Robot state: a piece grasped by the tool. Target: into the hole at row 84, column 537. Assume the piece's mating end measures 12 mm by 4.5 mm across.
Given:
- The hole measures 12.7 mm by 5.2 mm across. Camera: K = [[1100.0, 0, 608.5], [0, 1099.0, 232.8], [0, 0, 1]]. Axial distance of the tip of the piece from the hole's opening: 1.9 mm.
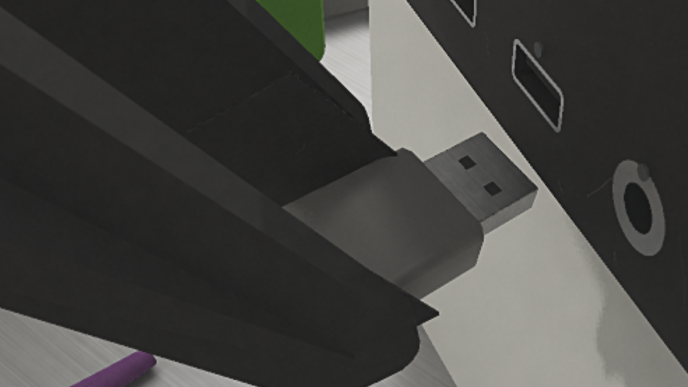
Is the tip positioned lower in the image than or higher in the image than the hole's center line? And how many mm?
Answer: lower, 9.9 mm
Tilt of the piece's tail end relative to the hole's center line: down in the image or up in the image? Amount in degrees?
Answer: down, 12 degrees
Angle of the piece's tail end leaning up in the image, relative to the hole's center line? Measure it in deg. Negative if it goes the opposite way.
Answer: -12
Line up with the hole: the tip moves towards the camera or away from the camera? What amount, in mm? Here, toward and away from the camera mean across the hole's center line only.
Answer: towards, 12.2 mm
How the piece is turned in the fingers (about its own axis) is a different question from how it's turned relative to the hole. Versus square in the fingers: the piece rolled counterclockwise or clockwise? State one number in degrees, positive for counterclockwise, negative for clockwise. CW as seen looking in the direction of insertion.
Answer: 2
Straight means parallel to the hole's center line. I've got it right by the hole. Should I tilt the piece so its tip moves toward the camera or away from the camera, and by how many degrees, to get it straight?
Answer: Tip toward the camera, 13°
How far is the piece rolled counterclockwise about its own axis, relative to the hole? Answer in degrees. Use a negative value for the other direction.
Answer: -13
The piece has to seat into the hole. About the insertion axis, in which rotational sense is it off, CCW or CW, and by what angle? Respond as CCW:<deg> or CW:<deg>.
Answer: CW:13
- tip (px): (507, 168)
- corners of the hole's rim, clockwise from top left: (516, 41), (561, 96), (558, 129), (514, 74)
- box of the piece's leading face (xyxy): [476, 129, 539, 207]
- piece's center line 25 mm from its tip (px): (360, 250)
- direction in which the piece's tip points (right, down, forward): [0.68, -0.44, 0.58]
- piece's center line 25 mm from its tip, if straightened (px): (332, 214)
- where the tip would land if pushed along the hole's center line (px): (520, 165)
